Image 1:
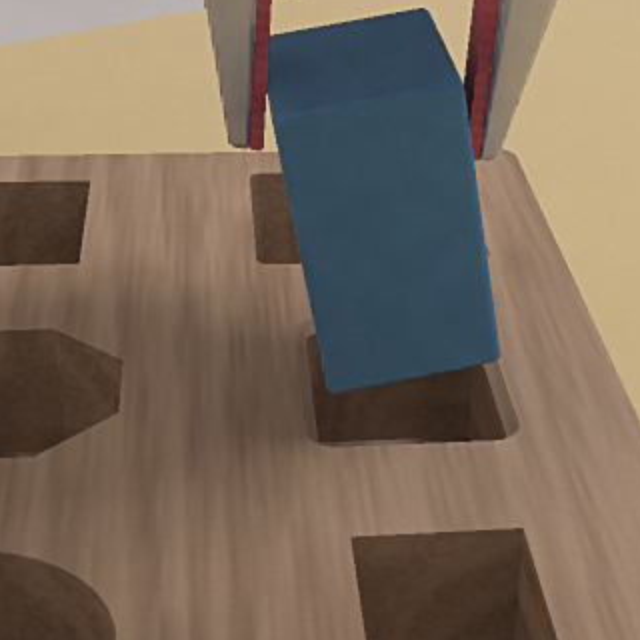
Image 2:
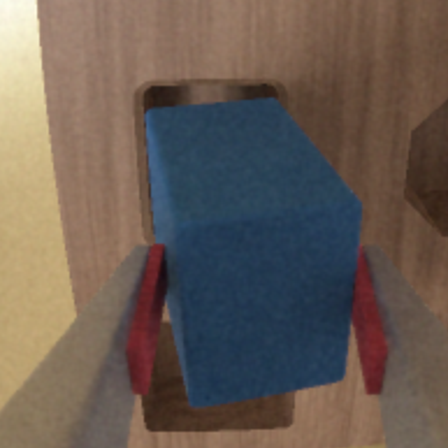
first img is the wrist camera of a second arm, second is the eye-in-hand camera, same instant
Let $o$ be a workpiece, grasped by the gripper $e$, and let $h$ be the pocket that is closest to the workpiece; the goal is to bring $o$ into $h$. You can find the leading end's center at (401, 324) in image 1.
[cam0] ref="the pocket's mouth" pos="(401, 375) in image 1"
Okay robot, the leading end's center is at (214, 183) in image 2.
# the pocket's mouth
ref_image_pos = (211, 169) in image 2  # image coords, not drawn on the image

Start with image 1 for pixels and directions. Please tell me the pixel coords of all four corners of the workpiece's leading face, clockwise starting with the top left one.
(314, 291), (462, 263), (498, 361), (332, 393)

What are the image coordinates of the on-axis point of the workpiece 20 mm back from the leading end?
(382, 214)

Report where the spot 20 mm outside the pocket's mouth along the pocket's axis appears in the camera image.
(404, 268)

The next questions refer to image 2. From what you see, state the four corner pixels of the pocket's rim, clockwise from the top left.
(141, 88), (279, 86), (275, 240), (151, 243)

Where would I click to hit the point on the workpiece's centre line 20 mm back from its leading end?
(234, 230)

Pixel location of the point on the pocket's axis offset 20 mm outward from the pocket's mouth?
(212, 212)

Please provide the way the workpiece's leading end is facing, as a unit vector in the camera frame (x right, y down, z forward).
[-0.25, -0.39, 0.89]

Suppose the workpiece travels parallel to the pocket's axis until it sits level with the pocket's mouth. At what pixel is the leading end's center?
(213, 161)

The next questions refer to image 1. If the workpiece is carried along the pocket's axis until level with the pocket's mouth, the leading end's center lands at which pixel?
(399, 381)

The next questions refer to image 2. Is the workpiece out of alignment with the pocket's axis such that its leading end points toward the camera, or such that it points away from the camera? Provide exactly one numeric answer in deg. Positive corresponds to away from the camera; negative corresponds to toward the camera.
0

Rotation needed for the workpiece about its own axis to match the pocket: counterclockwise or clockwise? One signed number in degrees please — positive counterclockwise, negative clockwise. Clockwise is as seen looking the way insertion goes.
-1

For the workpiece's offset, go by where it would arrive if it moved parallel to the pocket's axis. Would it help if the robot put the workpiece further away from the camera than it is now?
Yes

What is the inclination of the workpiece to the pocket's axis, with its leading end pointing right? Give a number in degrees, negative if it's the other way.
-10
